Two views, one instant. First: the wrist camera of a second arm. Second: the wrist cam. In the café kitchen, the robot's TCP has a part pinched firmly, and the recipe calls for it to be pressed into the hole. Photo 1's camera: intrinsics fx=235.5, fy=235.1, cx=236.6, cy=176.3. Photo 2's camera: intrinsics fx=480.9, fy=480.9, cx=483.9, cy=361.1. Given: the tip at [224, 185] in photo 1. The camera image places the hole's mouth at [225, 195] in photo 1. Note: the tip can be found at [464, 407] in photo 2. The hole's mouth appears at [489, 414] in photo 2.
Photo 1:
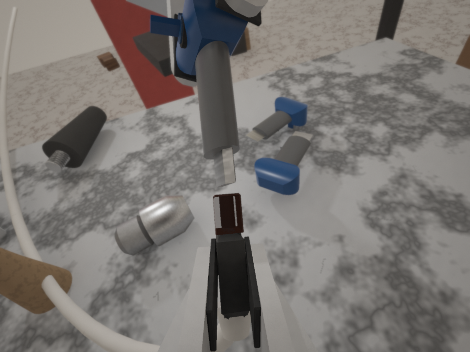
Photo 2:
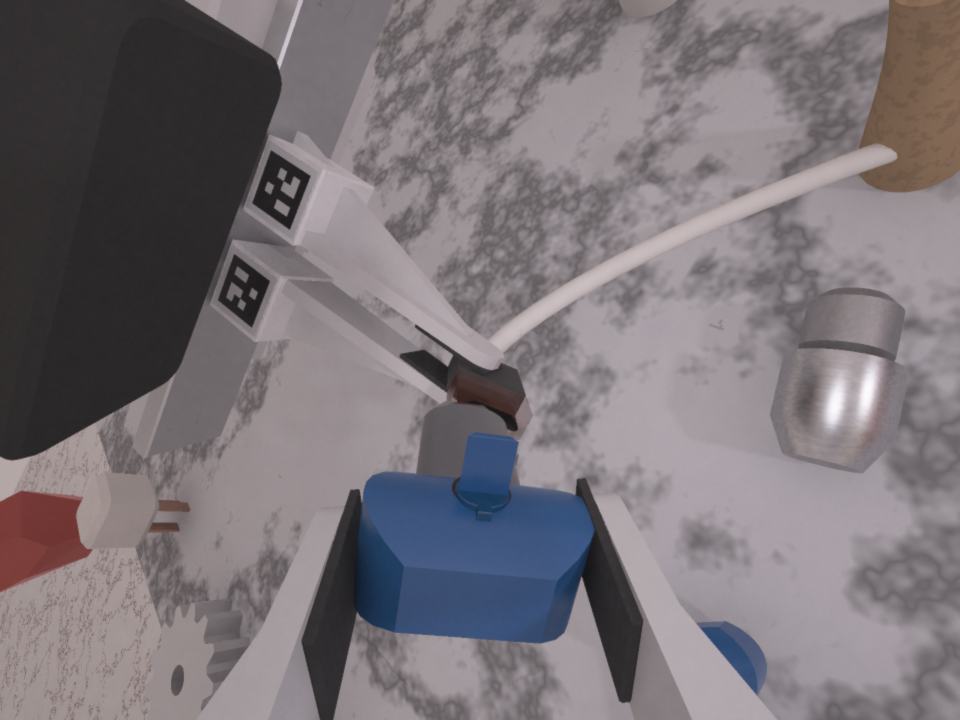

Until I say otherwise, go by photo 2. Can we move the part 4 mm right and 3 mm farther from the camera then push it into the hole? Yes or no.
No. Turn the part 15 deg clockwise, as seen from its back end. Then make that move, and slide it straight in.

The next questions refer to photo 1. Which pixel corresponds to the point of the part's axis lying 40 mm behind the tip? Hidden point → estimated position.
[206, 11]

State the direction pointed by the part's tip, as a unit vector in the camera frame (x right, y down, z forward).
[0.11, 0.99, -0.11]

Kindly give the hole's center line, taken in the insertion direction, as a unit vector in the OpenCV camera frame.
[0.08, 0.99, -0.11]

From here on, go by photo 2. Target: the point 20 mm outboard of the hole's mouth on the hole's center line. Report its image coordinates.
[499, 479]

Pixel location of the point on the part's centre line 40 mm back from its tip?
[474, 589]

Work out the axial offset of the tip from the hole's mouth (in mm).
2 mm

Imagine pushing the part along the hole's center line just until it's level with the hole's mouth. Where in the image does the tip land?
[464, 402]

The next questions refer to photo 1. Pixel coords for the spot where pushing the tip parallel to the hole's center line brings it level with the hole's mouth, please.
[224, 194]
